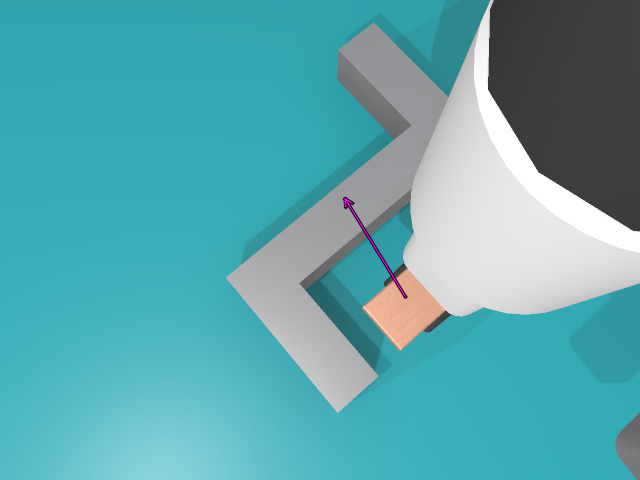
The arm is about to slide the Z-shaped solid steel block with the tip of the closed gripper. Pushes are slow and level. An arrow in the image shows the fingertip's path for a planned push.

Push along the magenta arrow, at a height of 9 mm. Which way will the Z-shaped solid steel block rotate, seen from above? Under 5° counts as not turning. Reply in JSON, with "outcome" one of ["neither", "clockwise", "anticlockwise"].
{"outcome": "neither"}
